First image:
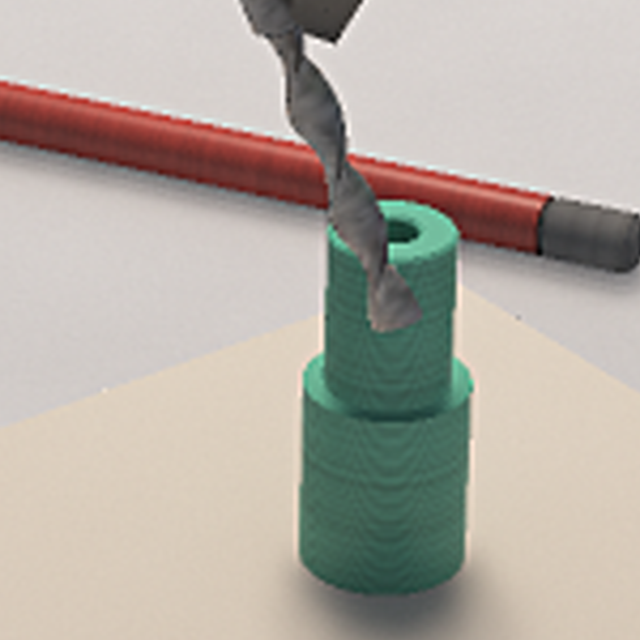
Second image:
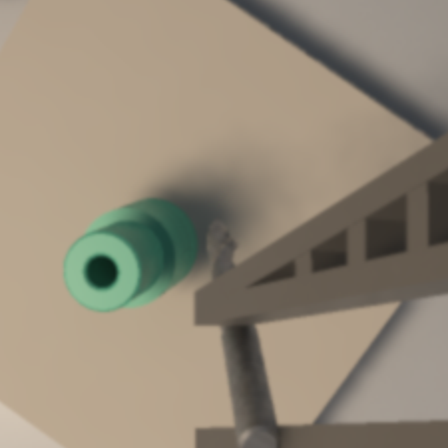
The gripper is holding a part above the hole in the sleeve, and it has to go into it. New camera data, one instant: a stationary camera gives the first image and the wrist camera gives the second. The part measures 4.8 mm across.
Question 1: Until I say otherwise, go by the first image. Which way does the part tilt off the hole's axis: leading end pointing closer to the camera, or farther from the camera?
Farther
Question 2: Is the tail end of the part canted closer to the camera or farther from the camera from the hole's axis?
Closer
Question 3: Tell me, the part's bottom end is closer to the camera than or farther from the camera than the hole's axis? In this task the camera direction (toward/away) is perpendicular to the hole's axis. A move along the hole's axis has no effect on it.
Closer
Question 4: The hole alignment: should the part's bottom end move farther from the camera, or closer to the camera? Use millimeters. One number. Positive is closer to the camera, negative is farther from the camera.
-20.1
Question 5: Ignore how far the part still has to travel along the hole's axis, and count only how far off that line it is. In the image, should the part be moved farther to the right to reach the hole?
No
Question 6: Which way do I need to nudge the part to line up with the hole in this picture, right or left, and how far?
Left, 0.8 mm
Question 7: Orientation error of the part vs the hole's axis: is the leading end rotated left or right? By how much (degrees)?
19° right
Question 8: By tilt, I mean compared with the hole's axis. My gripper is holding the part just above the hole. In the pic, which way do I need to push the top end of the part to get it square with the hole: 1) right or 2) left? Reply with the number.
1
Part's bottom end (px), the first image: (397, 321)
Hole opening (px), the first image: (392, 229)
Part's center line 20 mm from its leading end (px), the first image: (330, 152)
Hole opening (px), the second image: (101, 272)
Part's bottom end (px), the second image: (220, 233)
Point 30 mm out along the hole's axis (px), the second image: (44, 302)
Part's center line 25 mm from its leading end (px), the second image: (233, 303)
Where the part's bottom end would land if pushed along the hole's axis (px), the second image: (221, 232)
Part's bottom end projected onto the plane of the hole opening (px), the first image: (397, 330)
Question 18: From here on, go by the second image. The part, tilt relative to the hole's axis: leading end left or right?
Left
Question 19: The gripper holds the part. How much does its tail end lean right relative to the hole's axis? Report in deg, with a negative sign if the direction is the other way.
14
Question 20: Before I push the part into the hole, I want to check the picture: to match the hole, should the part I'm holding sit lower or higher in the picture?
lower
